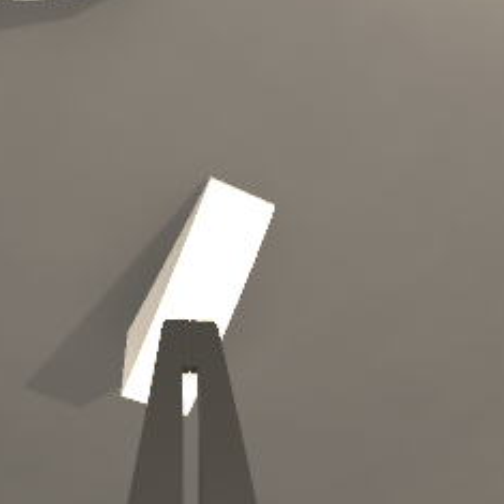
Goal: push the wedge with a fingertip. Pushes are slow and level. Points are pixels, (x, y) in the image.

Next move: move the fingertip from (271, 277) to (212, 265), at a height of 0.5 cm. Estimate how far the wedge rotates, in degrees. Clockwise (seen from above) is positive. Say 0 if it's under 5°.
-25
